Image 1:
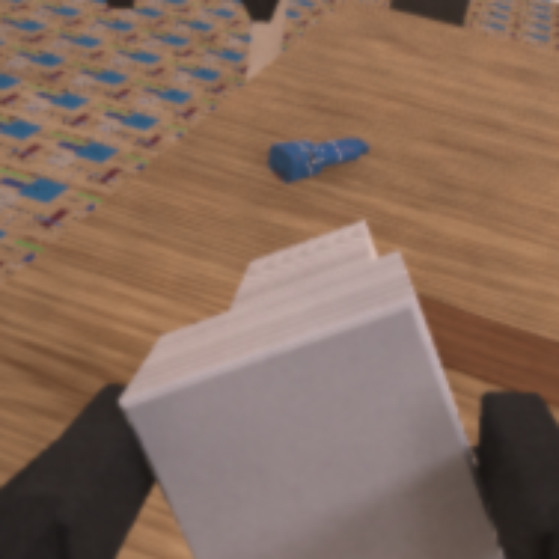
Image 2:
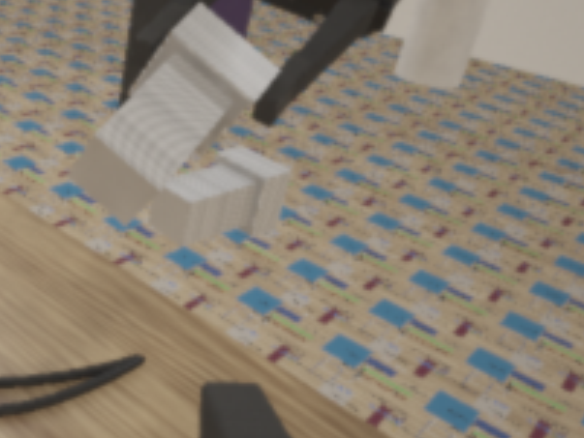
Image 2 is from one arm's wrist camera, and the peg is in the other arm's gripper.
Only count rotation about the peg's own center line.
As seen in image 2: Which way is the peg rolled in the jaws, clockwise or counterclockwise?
clockwise
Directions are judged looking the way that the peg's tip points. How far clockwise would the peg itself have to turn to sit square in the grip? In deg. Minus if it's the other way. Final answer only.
21
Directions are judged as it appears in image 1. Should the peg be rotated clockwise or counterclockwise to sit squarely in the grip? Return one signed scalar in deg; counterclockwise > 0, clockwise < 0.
-21
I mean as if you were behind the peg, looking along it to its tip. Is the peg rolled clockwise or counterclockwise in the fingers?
counterclockwise
